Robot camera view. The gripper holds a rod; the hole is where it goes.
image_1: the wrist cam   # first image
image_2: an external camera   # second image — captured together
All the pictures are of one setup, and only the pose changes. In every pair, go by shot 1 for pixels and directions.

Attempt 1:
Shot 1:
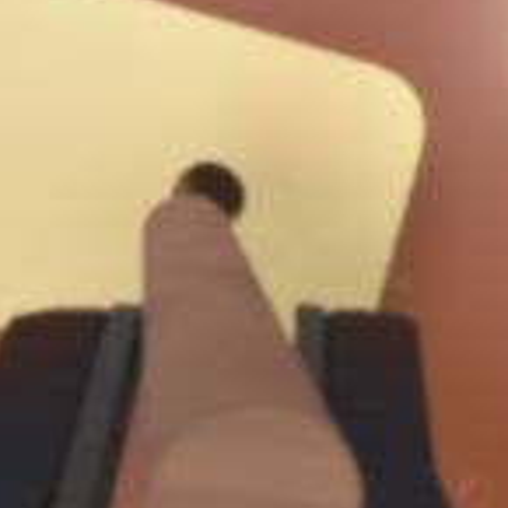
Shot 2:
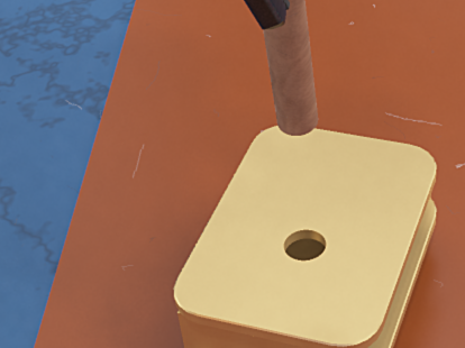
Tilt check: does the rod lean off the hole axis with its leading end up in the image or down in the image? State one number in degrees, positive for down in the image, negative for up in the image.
-0.4
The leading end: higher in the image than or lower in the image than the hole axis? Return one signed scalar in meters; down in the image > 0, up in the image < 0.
-0.0015

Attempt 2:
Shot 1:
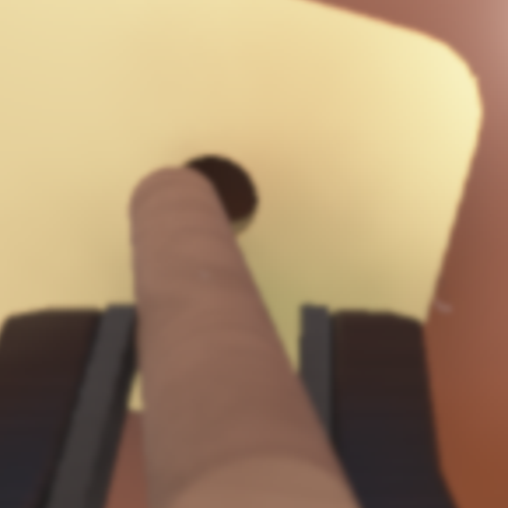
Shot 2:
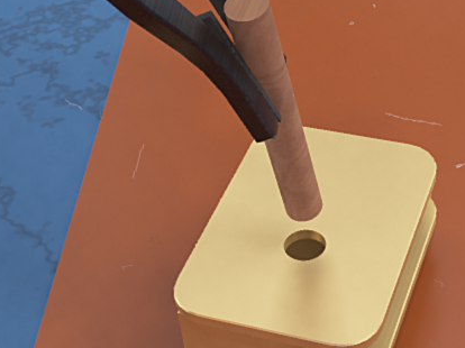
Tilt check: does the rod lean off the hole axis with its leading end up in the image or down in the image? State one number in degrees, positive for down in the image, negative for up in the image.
-5.3
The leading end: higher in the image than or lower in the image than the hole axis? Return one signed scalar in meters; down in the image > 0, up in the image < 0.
-0.0004

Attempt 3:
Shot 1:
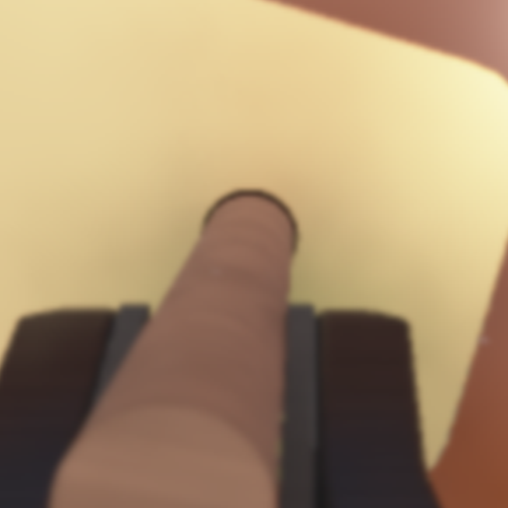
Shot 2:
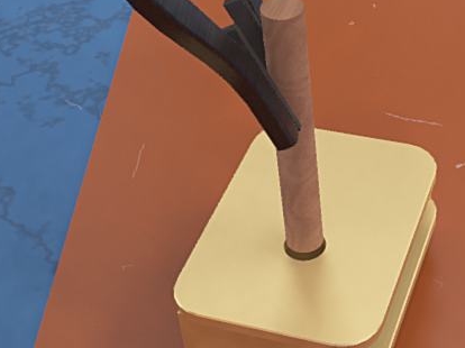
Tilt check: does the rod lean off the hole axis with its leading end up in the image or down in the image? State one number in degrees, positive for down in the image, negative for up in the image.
0.0
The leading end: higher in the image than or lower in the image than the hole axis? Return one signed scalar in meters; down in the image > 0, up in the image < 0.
-0.0001

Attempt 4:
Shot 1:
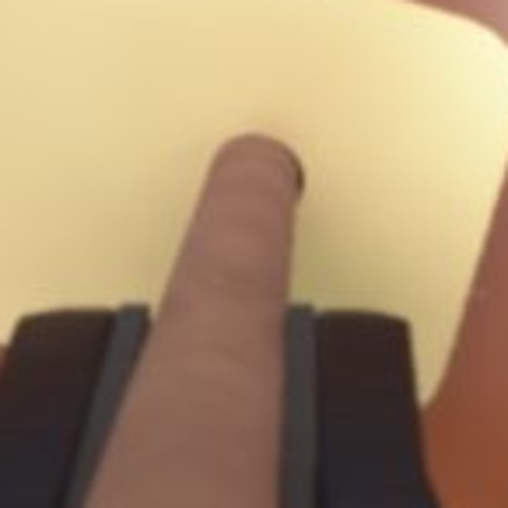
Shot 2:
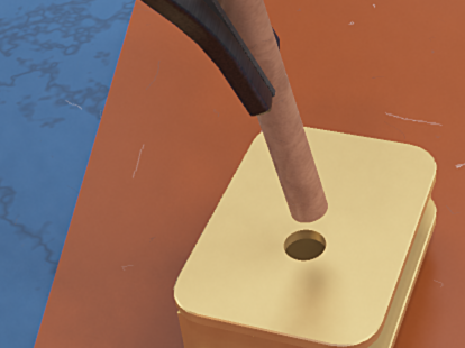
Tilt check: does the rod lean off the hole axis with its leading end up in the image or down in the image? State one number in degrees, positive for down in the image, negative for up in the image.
-9.9
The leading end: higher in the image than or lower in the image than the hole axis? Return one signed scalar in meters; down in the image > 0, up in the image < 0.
-0.0022

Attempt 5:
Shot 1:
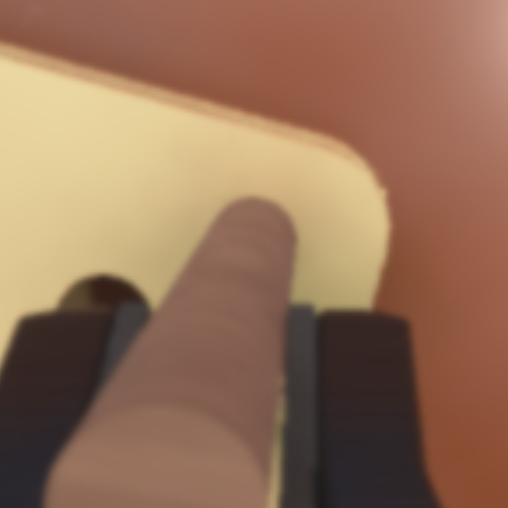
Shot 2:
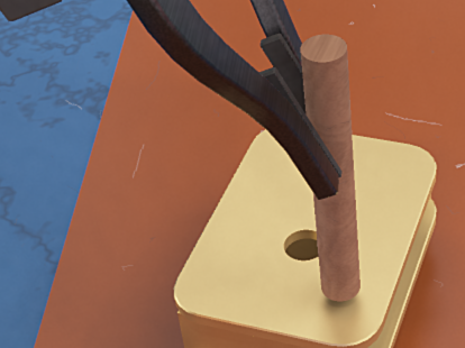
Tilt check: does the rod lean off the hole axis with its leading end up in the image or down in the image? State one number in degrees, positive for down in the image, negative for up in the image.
0.0
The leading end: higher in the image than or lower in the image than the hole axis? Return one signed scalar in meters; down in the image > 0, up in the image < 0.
-0.0105
